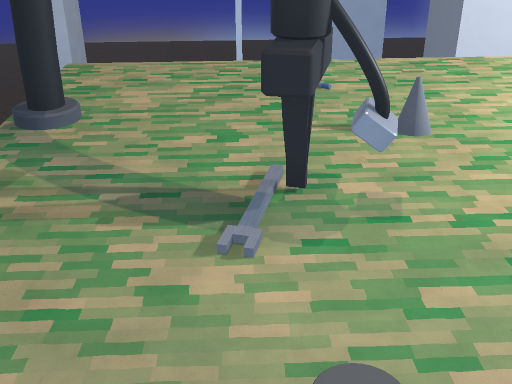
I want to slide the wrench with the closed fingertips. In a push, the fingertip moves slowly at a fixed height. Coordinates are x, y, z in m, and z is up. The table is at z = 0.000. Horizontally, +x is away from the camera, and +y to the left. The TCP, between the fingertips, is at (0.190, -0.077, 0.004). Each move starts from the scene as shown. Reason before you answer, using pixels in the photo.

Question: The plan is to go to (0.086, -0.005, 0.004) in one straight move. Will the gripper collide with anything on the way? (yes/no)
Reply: Path of the gripper's tip: (296, 185) to (220, 238)
Height above the table: 0.004 m to 0.004 m
After 0.030 m, a finger hits the wrench at (271, 189).
Answer: yes

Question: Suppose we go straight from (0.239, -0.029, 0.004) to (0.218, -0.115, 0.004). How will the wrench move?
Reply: Center of mass: (257, 207)
Path: (249, 166) to (329, 174)
Looking along the push, its line passes 0.092 m left of the center of mass.
Pushing on the left turns it clockwise.
Answer: It slides, and turns clockwise by about 25° (seen from above).

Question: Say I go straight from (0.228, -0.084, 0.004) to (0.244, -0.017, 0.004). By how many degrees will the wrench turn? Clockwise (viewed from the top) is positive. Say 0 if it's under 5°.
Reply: Center of mass: (257, 207)
Path: (300, 170) to (239, 165)
Looking along the push, its line passes 0.094 m right of the center of mass.
Pushing on the right turns it counterclockwise.
Answer: -21

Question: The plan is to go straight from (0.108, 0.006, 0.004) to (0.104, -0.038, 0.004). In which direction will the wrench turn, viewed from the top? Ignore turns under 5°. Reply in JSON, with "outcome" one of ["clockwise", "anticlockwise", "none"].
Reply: Center of mass: (257, 207)
Path: (210, 225) to (258, 227)
Looking along the push, its line passes 0.038 m right of the center of mass.
Pushing on the right turns it counterclockwise.
Answer: {"outcome": "anticlockwise"}

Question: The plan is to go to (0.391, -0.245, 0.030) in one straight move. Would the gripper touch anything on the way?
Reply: Path of the gripper's tip: (296, 185) to (413, 101)
Height above the table: 0.004 m to 0.030 m
After 0.218 m, a finger hits the plastic cone at (405, 112).
Answer: Yes.

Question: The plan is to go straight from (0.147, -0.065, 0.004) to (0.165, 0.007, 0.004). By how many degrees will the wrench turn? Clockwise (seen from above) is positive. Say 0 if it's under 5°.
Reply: Center of mass: (257, 207)
Path: (286, 205) to (212, 197)
Looking along the push, its line passes 0.011 m right of the center of mass.
Pushing on the right turns it counterclockwise.
Answer: -41

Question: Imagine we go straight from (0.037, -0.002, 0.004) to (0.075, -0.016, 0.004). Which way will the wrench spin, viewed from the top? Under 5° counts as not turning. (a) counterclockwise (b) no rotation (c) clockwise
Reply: Center of mass: (257, 207)
Path: (213, 270) to (232, 244)
Looking along the push, its line passes 0.004 m right of the center of mass.
That leaves almost no lever to turn it.
Answer: b

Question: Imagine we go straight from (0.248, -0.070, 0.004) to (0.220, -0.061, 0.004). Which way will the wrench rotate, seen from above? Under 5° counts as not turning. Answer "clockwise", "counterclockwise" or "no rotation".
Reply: Center of mass: (257, 207)
Path: (287, 163) to (280, 173)
The line of the push goes through the center of mass.
That leaves almost no lever to turn it.
Answer: no rotation
